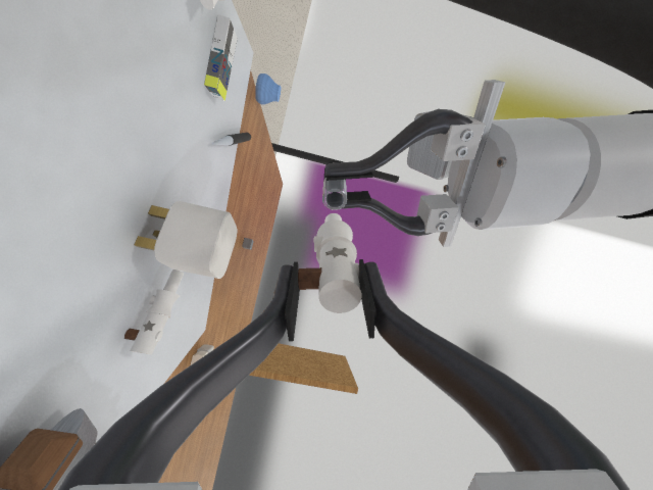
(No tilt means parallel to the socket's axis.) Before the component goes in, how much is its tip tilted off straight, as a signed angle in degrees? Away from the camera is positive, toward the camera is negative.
+10.2°
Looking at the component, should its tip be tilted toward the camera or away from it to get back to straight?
toward
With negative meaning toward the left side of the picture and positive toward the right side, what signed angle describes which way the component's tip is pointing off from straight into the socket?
-2.2°
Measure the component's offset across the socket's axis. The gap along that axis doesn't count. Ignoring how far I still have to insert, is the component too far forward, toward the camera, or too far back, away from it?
It's too far back.
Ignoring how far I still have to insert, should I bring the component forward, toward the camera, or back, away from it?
I should bring it forward.
